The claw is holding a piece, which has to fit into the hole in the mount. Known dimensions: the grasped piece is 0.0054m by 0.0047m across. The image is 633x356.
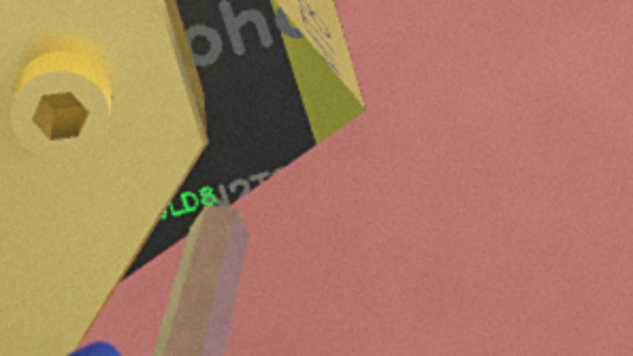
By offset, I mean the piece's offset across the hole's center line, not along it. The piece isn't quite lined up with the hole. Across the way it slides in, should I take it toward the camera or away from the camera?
toward
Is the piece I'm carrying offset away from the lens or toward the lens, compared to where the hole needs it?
It's offset away from the lens.
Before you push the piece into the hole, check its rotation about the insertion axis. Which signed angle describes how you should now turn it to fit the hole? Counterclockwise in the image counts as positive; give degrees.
+10°
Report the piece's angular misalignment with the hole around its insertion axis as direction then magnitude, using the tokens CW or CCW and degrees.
CW 10
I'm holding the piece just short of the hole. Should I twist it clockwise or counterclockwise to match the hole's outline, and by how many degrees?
Counterclockwise, 10 degrees.
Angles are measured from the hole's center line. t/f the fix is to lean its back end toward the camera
false
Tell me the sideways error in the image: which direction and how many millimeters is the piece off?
Right, 15.7 mm
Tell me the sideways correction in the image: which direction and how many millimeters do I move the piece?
Left, 15.7 mm
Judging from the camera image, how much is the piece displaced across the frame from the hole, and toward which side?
15.7 mm toward the right
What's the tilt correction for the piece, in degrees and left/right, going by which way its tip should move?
10° left
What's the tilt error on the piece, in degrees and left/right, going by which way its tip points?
10° right
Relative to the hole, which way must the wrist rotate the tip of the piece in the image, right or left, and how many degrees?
Left, 10 degrees
